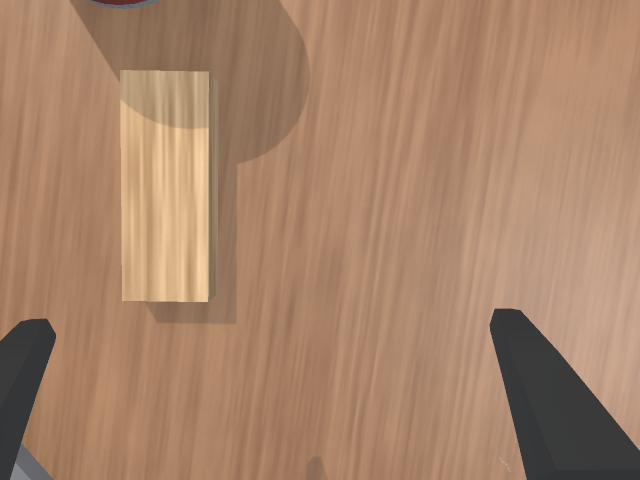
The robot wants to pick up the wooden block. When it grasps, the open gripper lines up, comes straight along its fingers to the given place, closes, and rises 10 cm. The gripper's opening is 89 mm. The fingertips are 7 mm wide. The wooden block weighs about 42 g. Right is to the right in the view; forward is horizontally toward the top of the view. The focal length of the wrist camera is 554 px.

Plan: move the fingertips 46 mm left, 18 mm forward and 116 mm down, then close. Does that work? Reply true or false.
true
